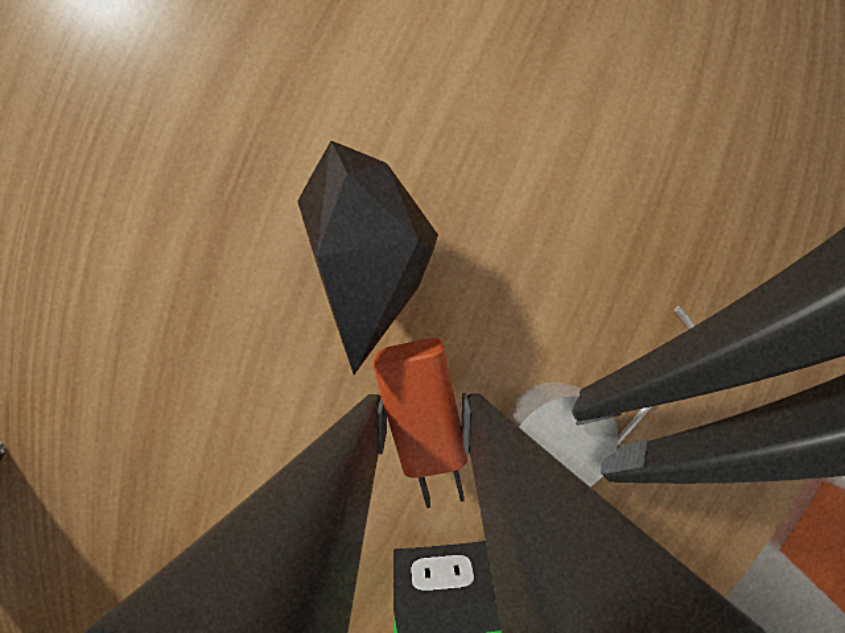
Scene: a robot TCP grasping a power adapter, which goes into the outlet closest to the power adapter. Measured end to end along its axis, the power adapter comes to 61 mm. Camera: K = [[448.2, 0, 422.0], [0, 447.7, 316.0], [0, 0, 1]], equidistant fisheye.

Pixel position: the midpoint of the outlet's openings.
(442, 571)
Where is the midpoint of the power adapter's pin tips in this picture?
(445, 500)
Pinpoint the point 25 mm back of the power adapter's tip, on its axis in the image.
(431, 446)
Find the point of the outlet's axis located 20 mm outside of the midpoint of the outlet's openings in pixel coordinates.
(440, 538)
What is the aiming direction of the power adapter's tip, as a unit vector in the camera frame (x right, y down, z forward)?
[0.22, 0.95, 0.24]
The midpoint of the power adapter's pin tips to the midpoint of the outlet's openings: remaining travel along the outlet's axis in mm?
43.6 mm
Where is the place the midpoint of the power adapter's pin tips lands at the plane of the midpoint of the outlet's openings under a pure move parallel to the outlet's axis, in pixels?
(449, 580)
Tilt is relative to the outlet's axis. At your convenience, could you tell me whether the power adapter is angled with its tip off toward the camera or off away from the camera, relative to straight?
Away
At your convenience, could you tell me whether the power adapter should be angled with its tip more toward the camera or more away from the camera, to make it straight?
Toward
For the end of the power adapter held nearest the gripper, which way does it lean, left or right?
left
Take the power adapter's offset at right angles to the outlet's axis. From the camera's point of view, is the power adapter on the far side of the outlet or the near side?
The near side
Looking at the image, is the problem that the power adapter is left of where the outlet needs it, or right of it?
It's right of it.
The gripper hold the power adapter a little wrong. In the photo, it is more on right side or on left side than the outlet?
Right side
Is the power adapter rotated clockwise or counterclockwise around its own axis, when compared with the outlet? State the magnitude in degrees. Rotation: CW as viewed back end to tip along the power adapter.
3° clockwise
